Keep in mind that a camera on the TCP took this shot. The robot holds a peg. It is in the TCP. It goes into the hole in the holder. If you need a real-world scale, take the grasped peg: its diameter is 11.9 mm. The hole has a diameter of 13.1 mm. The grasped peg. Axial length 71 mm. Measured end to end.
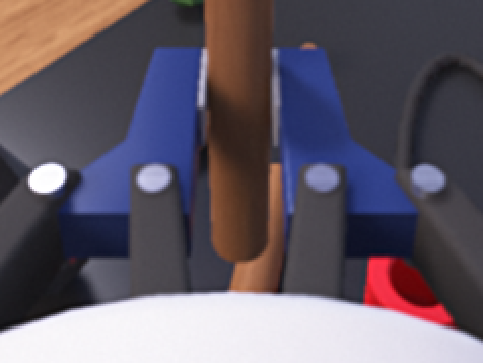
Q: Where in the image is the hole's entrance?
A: [420, 277]
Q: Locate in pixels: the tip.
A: [240, 239]
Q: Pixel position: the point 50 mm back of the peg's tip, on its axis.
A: [239, 47]
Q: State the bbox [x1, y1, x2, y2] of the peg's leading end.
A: [215, 218, 265, 262]
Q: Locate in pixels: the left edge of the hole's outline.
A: [389, 272]
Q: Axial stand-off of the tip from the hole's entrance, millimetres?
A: 10 mm
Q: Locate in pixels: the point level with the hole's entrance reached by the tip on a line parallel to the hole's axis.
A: [240, 270]
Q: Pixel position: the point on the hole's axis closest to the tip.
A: [425, 245]
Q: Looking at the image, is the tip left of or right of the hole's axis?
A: left
